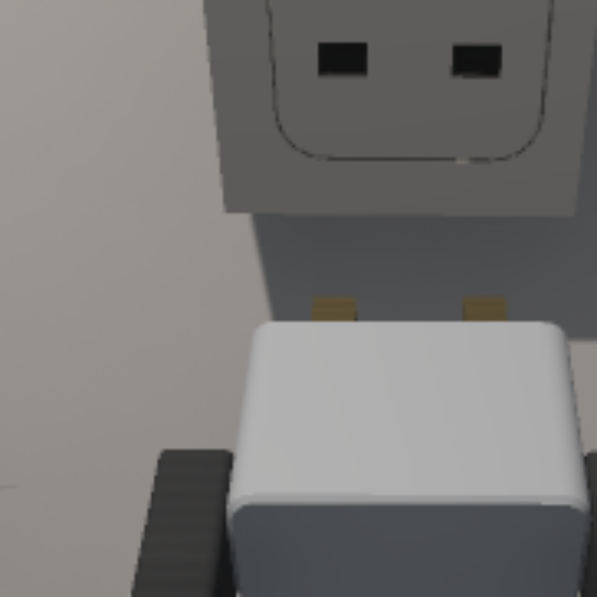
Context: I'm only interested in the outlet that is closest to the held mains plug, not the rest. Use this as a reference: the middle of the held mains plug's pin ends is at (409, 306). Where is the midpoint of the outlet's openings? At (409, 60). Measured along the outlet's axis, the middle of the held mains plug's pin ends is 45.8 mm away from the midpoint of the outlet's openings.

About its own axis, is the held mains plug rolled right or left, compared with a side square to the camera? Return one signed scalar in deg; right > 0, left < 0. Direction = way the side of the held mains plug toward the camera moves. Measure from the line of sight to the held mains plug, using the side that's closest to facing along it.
0.0
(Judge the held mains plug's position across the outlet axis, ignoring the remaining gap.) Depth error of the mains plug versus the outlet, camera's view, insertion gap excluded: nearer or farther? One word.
farther
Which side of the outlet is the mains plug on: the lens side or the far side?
the far side
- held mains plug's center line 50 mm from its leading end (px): (408, 548)
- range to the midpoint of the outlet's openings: 22.8 cm
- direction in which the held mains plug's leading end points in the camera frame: [0.00, -0.71, 0.70]
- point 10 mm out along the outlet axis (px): (409, 89)
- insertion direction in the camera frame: [0.00, -0.71, 0.70]
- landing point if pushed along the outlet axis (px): (410, 149)
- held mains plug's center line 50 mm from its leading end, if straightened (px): (408, 548)
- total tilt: 0.0°
